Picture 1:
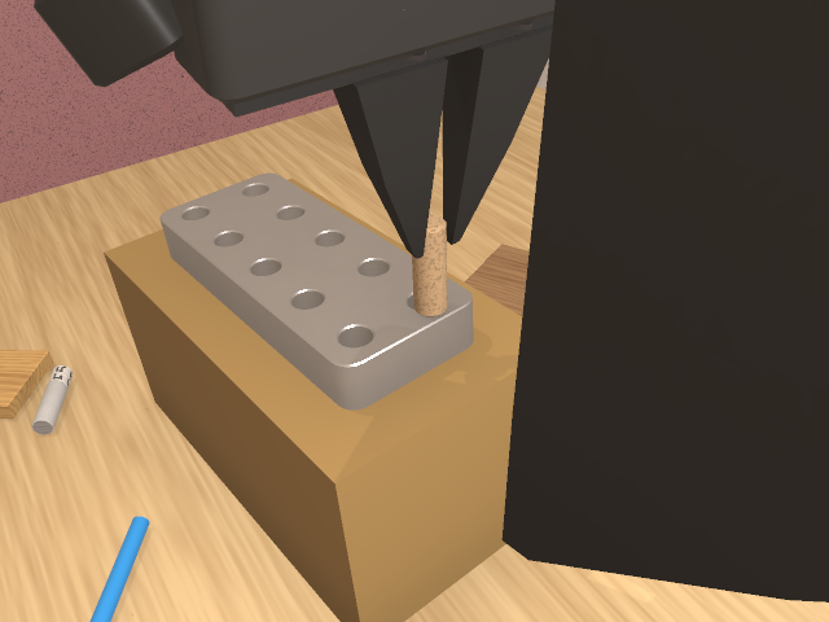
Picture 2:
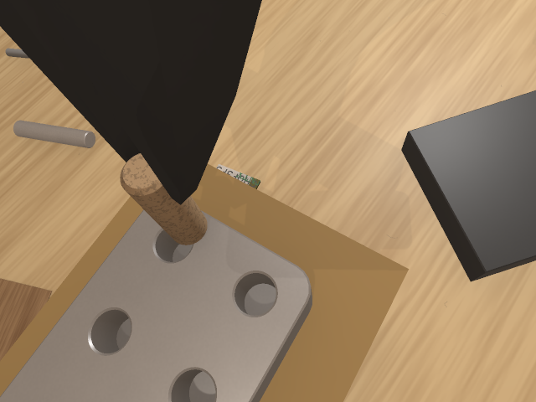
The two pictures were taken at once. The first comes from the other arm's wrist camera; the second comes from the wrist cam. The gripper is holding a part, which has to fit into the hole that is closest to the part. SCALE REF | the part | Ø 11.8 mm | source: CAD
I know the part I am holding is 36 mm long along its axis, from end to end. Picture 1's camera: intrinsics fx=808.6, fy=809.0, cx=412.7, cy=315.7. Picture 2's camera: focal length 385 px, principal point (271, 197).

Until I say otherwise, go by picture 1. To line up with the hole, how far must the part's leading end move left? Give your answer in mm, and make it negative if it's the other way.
+2.2
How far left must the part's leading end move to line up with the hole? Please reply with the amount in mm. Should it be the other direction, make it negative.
+2.2
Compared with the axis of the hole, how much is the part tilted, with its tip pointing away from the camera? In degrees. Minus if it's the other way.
+1.2
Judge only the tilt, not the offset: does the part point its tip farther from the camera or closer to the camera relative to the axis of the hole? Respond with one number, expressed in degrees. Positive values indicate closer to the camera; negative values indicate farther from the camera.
-1.2
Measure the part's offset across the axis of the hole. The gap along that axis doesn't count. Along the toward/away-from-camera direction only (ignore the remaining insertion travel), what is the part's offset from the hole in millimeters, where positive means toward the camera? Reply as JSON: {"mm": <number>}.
{"mm": 6.2}
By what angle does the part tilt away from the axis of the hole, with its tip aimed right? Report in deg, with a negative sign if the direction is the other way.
-1.7
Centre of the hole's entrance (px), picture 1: (423, 299)
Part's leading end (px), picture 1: (430, 308)
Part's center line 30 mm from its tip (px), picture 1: (428, 236)
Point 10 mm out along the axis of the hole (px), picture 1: (422, 276)
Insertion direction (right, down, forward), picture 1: [0.07, 0.80, 0.59]
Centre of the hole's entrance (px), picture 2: (173, 242)
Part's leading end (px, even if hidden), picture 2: (189, 228)
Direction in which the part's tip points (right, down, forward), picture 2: [0.11, 0.44, 0.89]
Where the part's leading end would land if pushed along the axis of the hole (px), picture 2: (190, 228)
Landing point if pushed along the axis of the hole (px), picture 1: (430, 309)
